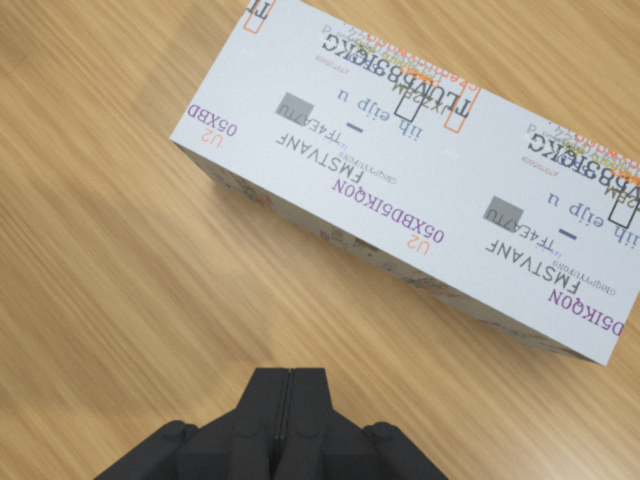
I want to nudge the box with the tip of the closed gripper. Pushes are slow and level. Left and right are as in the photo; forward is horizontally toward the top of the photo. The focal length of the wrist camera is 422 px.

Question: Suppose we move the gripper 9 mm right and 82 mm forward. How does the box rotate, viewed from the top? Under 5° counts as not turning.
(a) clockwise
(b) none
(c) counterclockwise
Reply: a

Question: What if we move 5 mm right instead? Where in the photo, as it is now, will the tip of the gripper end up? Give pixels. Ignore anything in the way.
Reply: (309, 397)

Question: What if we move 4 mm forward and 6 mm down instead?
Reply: (292, 378)

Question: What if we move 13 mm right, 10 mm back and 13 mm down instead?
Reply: (336, 419)

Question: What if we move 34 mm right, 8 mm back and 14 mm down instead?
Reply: (407, 415)

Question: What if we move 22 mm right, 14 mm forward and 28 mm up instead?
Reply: (384, 362)

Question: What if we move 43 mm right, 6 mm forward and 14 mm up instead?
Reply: (465, 384)

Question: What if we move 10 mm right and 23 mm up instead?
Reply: (329, 424)
